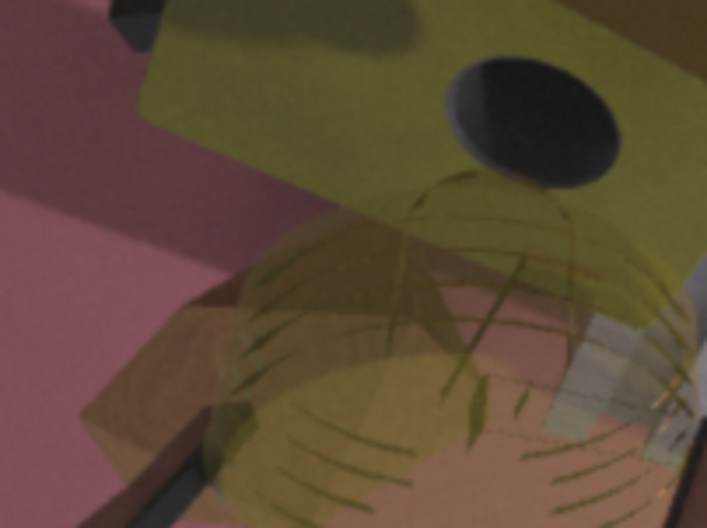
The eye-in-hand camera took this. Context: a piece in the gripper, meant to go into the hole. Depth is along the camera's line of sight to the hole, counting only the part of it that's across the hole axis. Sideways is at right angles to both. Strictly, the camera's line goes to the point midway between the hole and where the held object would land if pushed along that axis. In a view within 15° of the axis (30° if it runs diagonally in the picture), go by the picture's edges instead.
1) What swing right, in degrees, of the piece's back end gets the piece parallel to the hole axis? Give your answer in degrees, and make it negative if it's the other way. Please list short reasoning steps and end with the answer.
Tip at (493, 214)
50 mm back along its center line: (471, 480)
If it were straight, that would be at (372, 472)
The difference has a component of 94.6 px right
At about 8.61 px/mm, that's 94.6 / 8.61 = 11.0 mm
Its back end leans asin(11.0 / 50) = 13° that way, so its tip points left
Answer: -13

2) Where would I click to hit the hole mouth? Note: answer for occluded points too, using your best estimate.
(534, 125)

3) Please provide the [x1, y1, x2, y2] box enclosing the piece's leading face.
[423, 168, 560, 257]

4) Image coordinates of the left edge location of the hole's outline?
(454, 90)

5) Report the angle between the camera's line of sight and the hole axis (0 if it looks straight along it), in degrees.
42

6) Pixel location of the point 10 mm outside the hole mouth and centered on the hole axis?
(516, 162)

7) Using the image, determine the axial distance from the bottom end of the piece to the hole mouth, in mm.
23.2

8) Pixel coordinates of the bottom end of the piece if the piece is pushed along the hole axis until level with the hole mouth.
(535, 124)
